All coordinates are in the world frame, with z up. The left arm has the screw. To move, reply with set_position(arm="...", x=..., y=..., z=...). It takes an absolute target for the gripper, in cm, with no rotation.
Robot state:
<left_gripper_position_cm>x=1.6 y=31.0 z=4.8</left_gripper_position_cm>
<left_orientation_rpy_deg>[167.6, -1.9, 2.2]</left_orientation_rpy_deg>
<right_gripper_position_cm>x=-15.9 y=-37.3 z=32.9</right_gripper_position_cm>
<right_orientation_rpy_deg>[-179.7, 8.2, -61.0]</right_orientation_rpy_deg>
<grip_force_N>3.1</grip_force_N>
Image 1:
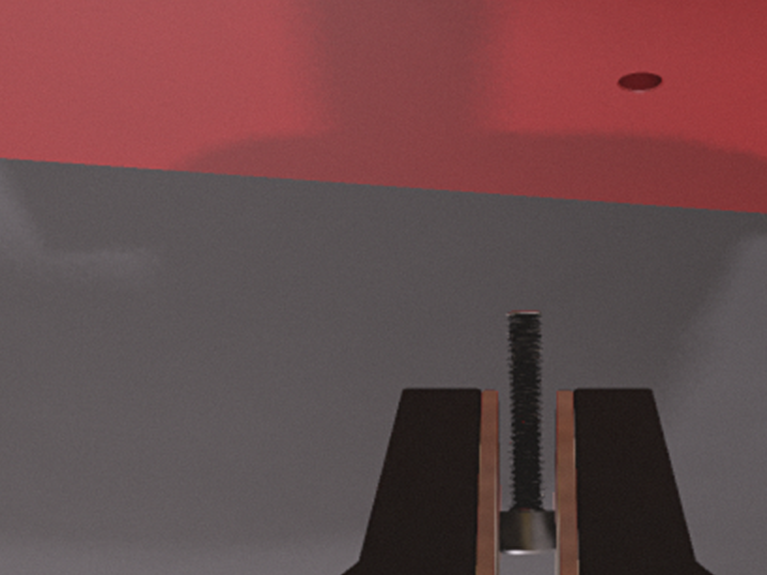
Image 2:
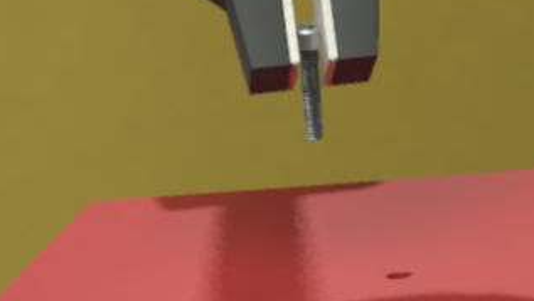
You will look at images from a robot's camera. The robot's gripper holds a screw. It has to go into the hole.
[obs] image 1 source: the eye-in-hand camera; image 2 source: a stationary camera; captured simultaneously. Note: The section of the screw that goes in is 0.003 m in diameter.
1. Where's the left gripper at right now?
x=1.6 y=31.0 z=4.8

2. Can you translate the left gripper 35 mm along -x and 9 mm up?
set_position(arm="left", x=-1.9, y=31.0, z=5.7)
